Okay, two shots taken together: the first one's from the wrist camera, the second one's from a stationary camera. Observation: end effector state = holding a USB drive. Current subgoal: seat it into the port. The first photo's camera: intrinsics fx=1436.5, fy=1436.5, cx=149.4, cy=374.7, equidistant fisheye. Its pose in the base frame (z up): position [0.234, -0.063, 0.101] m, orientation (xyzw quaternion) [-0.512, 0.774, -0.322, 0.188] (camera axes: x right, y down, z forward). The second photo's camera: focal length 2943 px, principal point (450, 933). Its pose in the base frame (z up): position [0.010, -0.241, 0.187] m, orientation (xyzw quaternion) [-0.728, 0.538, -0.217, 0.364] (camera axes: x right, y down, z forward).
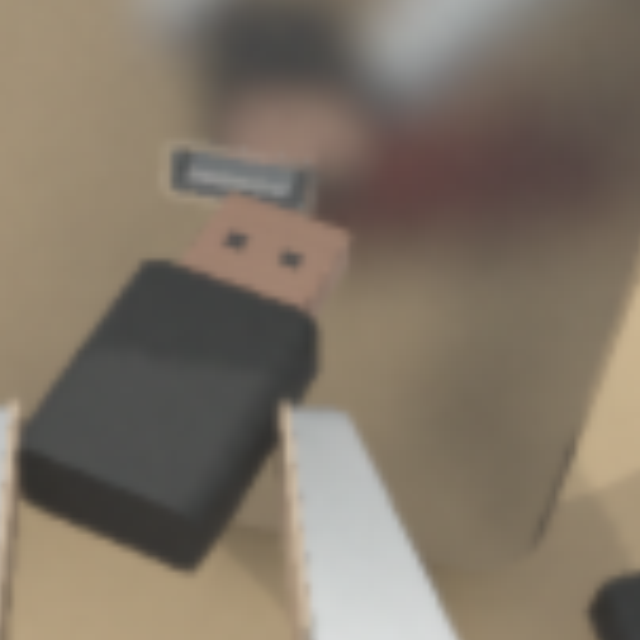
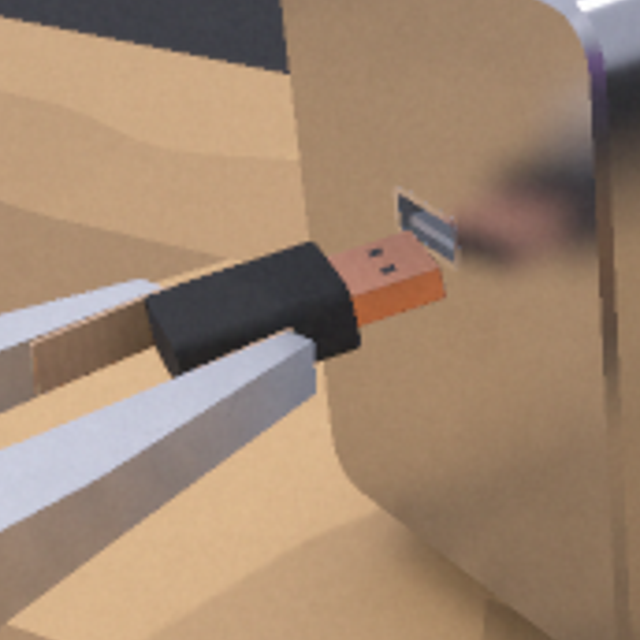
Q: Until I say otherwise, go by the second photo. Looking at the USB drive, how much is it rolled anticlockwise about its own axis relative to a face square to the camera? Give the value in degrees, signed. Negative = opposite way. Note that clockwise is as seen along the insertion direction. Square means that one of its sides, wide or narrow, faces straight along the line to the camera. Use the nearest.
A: -27

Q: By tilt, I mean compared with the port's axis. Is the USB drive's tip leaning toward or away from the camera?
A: It's leaning toward the camera.

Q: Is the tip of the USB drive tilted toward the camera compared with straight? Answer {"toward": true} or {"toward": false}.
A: {"toward": true}

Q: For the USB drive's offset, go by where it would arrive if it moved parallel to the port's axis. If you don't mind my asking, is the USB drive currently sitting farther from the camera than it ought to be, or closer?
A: closer

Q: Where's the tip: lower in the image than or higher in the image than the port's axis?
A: Lower

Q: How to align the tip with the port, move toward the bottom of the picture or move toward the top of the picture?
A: Up

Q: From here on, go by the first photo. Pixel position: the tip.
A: (289, 227)

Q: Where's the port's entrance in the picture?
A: (238, 180)

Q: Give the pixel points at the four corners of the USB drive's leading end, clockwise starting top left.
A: (229, 189), (351, 230), (348, 265), (230, 224)

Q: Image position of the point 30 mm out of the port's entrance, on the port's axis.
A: (164, 413)

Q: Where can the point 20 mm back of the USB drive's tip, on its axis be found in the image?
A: (189, 380)

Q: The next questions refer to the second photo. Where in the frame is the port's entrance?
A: (426, 227)

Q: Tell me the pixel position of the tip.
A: (428, 263)

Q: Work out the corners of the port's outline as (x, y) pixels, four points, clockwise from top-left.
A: (397, 192), (452, 226), (455, 264), (400, 229)

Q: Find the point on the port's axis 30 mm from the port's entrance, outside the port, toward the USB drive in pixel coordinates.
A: (219, 304)

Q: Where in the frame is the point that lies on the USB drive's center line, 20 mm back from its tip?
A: (276, 313)

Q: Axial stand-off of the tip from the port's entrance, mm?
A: 3 mm

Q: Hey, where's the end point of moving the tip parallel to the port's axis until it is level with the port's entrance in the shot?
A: (451, 254)

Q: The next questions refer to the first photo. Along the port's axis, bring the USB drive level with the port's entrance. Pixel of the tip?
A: (295, 204)

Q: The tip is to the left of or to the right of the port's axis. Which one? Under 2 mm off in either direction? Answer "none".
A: Right

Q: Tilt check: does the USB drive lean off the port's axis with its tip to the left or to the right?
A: Right

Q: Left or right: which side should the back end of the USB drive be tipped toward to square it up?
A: Right
